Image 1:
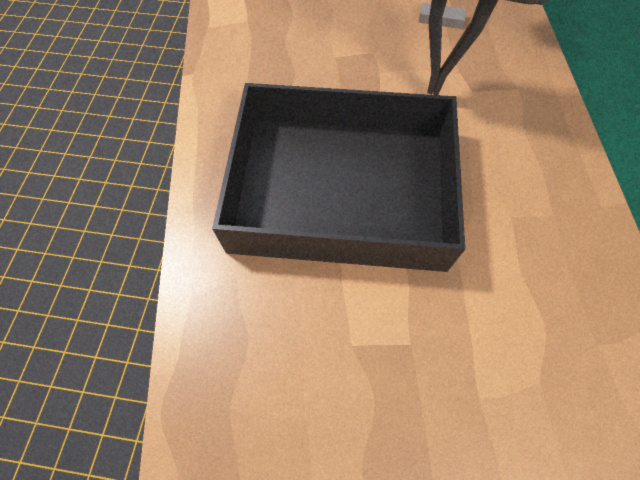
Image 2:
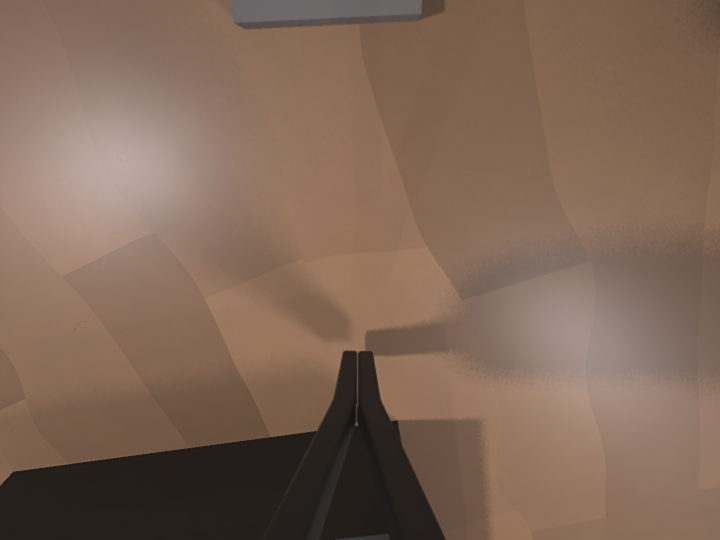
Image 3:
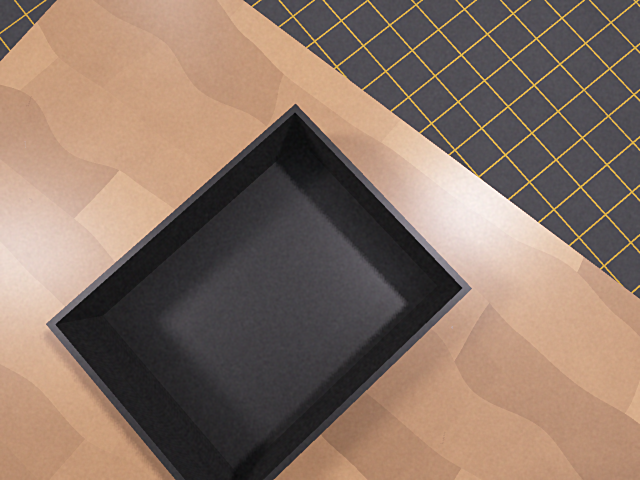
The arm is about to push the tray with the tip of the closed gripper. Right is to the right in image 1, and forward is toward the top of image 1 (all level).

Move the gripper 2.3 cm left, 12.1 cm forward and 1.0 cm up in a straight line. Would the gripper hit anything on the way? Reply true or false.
false
